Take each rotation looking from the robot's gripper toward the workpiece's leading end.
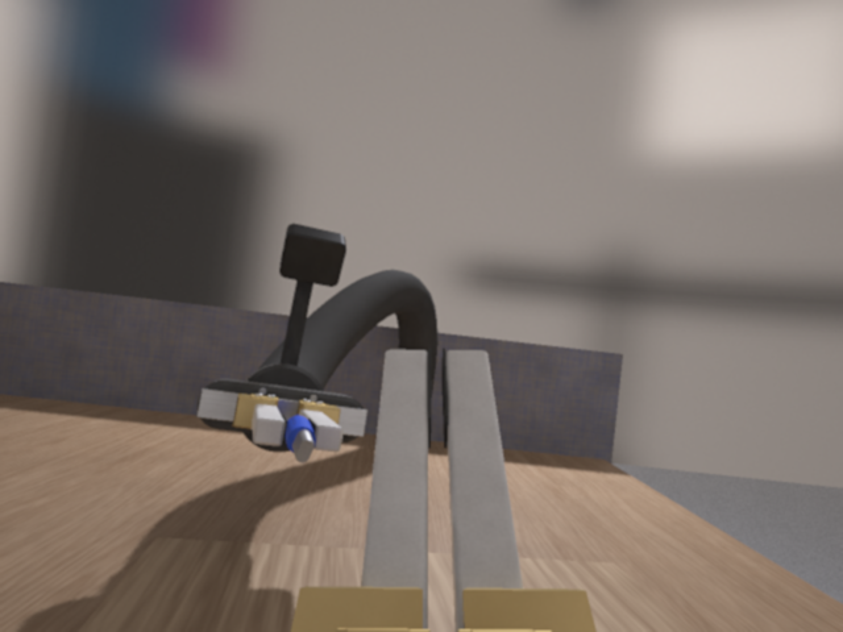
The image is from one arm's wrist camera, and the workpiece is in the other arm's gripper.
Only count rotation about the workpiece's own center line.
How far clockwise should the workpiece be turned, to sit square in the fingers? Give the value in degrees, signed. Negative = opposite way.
15
